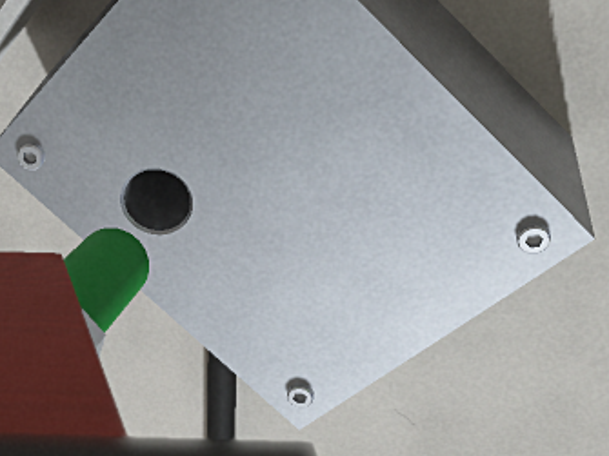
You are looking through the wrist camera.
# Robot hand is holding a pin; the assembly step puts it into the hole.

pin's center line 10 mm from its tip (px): (89,289)

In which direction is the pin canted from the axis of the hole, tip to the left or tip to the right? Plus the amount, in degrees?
8° right

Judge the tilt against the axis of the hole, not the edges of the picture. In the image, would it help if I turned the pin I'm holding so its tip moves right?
No

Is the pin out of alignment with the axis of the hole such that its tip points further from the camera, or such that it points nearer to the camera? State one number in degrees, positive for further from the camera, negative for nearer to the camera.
9

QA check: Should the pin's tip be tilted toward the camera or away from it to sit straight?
The tip should be tilted 9° toward the camera.
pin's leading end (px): (113,263)

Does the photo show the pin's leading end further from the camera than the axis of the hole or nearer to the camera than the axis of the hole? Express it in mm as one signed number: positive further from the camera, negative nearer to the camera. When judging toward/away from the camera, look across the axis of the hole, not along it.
-4.1

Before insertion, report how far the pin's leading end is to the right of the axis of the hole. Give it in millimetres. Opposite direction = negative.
-1.9
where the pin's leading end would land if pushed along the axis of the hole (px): (155,175)
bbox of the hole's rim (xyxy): [123, 171, 189, 231]
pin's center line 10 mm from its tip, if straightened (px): (94,303)
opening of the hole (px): (156,202)
